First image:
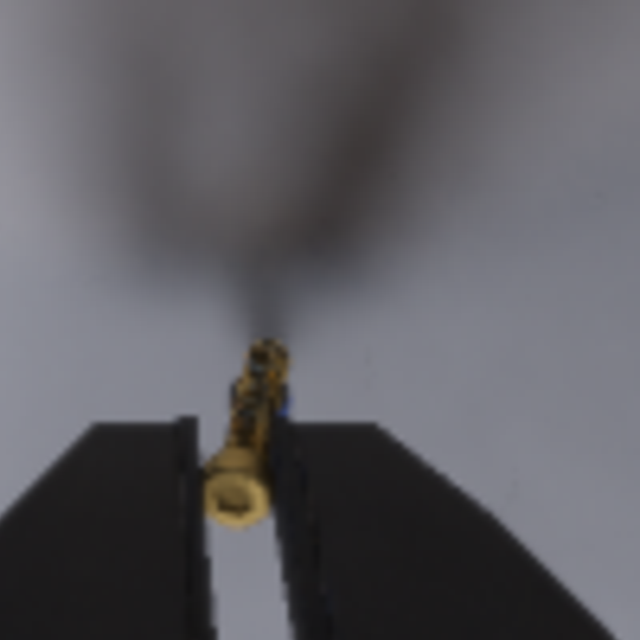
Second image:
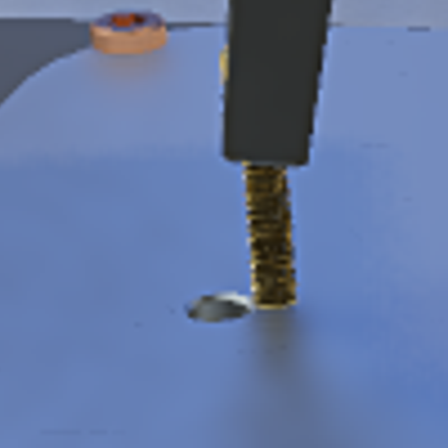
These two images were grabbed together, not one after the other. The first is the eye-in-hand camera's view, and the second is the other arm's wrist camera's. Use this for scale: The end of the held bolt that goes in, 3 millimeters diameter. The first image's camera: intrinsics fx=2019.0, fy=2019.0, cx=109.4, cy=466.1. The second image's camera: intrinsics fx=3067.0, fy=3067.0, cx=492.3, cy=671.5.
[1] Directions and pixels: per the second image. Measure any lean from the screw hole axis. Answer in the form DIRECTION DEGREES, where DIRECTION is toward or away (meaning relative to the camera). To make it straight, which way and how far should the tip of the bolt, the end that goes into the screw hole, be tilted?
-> away 7
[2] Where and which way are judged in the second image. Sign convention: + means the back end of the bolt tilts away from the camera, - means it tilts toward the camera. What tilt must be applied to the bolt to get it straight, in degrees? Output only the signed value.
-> -7
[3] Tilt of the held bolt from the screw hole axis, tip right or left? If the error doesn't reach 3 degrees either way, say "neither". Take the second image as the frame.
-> neither
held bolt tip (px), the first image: (269, 357)
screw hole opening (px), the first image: (258, 399)
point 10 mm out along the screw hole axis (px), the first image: (257, 485)
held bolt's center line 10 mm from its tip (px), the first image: (248, 441)
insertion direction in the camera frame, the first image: [0.07, -0.58, 0.81]
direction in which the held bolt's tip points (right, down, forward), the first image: [0.19, -0.57, 0.80]
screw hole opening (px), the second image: (218, 307)
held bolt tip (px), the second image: (275, 302)
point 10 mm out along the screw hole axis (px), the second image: (205, 159)
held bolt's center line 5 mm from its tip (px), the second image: (269, 226)
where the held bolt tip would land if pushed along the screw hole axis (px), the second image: (275, 307)
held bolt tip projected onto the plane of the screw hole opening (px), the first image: (269, 354)
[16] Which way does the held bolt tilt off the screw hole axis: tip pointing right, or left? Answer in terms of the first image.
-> right
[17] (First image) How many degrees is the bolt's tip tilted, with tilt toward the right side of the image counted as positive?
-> 7°
